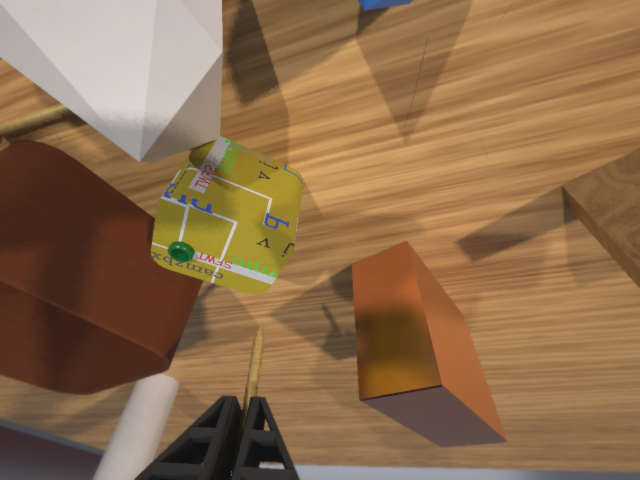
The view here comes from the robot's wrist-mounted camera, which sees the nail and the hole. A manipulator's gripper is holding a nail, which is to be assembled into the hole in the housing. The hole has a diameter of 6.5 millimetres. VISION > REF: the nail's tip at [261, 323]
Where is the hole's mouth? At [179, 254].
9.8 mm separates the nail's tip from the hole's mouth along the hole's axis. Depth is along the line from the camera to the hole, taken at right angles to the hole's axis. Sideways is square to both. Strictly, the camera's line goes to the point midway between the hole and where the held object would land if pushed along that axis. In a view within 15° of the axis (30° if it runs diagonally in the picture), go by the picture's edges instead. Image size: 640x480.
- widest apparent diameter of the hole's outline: 19 px
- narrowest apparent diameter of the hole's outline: 11 px
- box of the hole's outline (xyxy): [170, 248, 188, 260]
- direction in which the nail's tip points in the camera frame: [0.06, -0.83, 0.56]
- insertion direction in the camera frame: [0.06, -0.70, 0.71]
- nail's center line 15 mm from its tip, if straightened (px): [254, 359]
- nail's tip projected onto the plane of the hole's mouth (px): [265, 303]
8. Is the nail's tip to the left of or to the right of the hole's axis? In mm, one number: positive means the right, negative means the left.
37.7
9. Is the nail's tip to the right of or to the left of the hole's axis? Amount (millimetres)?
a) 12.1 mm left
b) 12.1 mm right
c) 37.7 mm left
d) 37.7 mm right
d
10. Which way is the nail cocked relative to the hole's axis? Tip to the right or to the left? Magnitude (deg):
3.9 degrees left
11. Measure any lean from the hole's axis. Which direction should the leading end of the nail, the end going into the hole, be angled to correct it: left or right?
right
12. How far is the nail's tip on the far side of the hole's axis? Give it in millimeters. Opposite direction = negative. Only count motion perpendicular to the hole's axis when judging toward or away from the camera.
16.5
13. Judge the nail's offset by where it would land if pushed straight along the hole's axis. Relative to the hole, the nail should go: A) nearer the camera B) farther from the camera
A
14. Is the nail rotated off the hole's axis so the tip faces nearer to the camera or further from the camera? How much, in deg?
10.4 degrees nearer
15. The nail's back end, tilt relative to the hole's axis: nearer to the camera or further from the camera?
further
